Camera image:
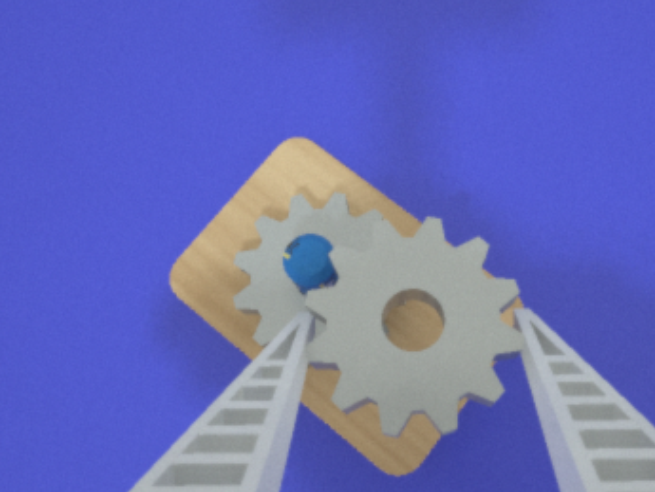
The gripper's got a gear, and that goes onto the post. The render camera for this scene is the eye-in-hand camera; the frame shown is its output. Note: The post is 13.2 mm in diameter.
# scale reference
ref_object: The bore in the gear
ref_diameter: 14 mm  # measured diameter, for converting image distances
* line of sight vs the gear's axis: 12°
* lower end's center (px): (413, 329)
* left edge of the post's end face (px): (289, 257)
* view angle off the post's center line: 15°
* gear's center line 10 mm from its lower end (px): (413, 320)
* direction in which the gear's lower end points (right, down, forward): [0.04, 0.37, 0.93]
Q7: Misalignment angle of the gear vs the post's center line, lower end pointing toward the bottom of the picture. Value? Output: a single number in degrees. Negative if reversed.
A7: 4
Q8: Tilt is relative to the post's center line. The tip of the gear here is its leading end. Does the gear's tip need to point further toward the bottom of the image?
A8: No
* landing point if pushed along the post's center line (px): (413, 330)
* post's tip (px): (308, 257)
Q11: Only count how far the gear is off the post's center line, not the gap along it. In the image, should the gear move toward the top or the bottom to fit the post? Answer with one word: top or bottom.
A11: top
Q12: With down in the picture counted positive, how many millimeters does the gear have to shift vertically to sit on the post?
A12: -17.9 mm
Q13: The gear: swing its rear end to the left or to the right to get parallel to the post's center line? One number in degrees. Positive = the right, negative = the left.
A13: 0
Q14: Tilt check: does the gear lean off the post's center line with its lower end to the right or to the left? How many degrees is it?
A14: 0°
